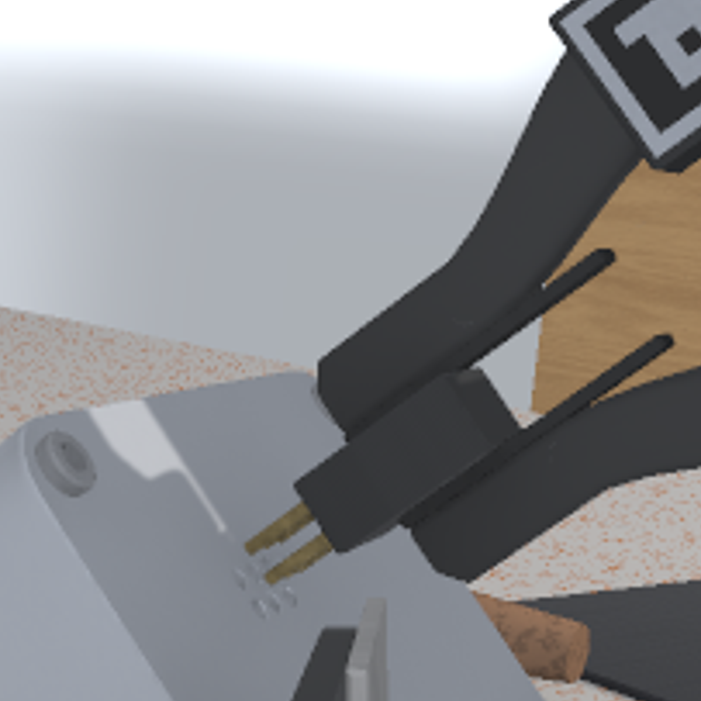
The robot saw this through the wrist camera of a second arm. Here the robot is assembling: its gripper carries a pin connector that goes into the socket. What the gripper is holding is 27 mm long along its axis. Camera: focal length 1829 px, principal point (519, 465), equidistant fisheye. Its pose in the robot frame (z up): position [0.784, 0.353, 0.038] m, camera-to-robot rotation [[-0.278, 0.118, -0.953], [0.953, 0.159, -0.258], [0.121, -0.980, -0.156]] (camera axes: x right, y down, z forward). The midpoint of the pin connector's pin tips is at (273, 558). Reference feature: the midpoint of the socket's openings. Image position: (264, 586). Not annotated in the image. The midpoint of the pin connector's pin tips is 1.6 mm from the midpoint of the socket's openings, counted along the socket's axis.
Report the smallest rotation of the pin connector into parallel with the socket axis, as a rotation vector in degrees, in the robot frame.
[0, 0, 0]
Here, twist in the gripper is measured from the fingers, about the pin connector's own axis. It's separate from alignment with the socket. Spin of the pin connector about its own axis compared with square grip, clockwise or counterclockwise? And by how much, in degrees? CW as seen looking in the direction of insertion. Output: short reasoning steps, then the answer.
Across its tip, its midline runs from (261, 539) to (286, 577)
Square in the fingers, that would run from (261, 539) to (286, 577)
So it's rolled about 0°
So: 0°
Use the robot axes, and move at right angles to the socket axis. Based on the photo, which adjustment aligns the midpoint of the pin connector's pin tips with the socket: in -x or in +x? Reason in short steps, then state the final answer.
Move down in the image ≈ 1.7 mm, along [-0.10, 0.68, -0.73]
Move away from the camera ≈ -2.1 mm, along [-1.00, -0.07, 0.07]
x: 1.7 × -0.1 + -2.1 × -1.0 = 1.9 mm
So: +x
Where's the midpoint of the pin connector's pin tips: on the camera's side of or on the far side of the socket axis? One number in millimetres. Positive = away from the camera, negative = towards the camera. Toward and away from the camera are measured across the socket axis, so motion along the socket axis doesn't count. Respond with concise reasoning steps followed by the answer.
Tip at (273, 558), socket at (264, 586)
Gap along the axis ≈ 1.6 mm
Pushed straight in, it lands at (261, 566)
Its miss has a component of 9.5 px away from the camera
Scale that way ≈ 4.45 px/mm
Offset = 9.5 / 4.45 = 2.1 mm
So: 2.1
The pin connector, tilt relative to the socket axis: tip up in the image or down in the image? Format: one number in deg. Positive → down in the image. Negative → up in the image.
0
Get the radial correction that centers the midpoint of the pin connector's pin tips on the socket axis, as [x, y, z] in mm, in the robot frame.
[2.0, 1.3, -1.4]
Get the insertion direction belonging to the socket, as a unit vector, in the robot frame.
[0.00, -0.73, -0.68]
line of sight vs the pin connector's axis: 64°
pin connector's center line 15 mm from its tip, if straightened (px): (390, 473)
